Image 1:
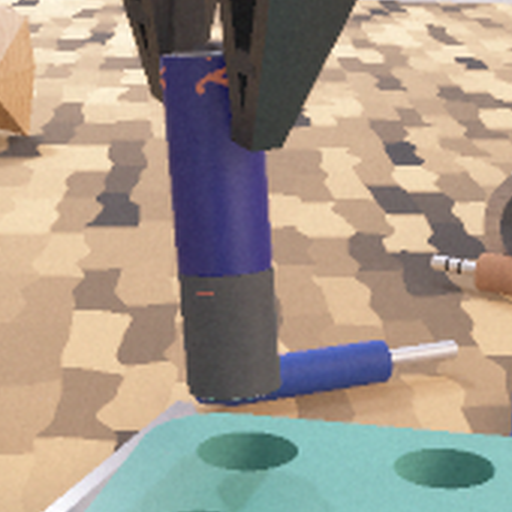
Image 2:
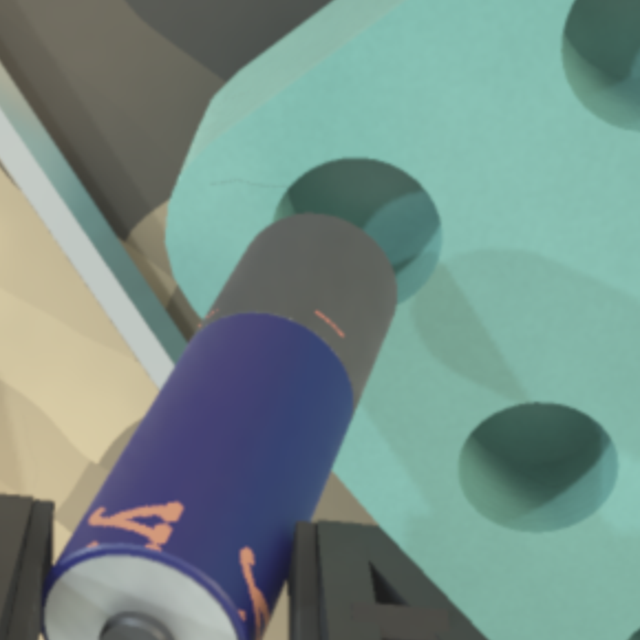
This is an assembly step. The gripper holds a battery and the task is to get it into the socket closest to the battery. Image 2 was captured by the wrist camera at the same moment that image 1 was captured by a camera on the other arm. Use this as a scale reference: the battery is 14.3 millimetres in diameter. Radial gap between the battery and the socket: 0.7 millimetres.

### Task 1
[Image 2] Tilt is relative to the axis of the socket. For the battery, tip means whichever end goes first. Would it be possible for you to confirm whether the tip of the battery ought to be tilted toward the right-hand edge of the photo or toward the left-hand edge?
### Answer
It ought to be tilted toward the left-hand edge.
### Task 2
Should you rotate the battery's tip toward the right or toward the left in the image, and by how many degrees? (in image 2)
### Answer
Toward the left, 8°
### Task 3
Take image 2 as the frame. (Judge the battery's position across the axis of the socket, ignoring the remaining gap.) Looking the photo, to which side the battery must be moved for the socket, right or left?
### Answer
Right
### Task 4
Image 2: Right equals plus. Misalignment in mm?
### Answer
-2.6 mm
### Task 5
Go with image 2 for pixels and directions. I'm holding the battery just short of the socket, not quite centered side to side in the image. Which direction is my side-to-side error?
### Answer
Leftward.
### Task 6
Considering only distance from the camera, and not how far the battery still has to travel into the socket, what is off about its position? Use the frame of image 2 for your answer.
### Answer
It is too far from the camera
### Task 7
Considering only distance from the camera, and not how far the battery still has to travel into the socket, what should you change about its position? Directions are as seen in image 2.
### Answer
Move it closer to the camera
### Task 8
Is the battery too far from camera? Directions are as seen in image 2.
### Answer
Yes
